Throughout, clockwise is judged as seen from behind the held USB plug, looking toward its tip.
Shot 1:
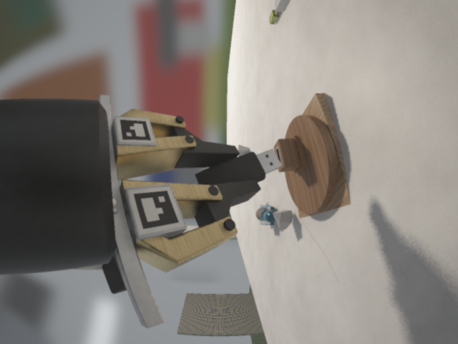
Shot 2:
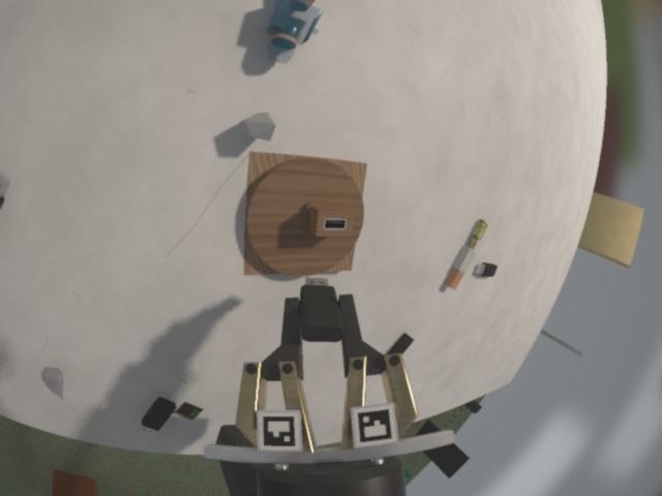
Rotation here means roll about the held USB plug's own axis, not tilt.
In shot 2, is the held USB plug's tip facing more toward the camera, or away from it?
away

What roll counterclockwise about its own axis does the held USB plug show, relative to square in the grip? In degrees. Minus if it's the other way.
-8

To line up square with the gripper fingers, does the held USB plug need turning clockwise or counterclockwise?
counterclockwise
